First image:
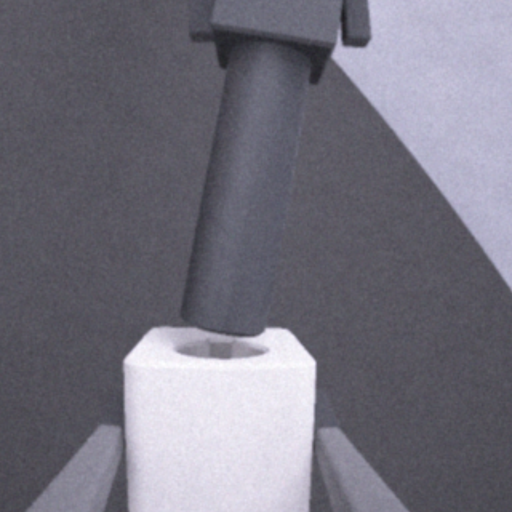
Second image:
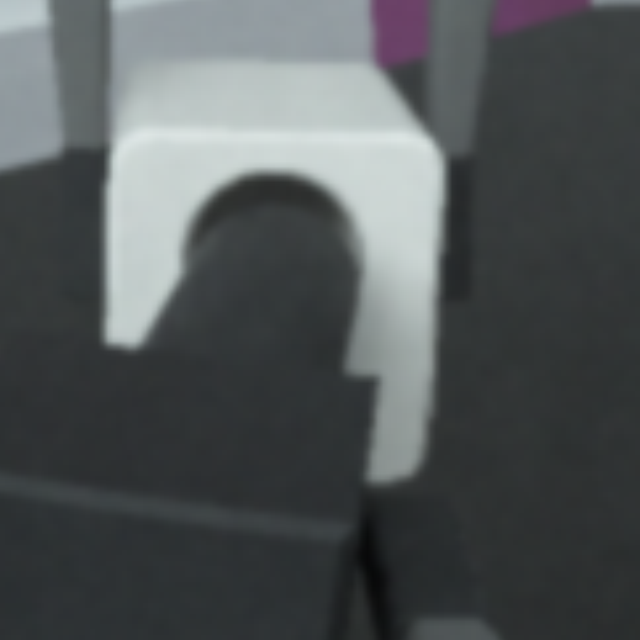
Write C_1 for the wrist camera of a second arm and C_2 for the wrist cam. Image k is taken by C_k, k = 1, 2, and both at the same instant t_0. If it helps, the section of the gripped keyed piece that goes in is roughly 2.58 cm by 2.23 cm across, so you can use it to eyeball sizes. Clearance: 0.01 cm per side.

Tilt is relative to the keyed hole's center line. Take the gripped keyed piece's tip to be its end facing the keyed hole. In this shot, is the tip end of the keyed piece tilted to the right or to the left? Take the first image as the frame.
It's tilted to the left.

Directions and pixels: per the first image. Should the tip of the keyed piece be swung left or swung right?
It should be swung right.

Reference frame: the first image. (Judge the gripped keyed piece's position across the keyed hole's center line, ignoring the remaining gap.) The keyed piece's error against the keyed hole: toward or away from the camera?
Away

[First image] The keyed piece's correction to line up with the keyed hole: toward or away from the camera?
Toward
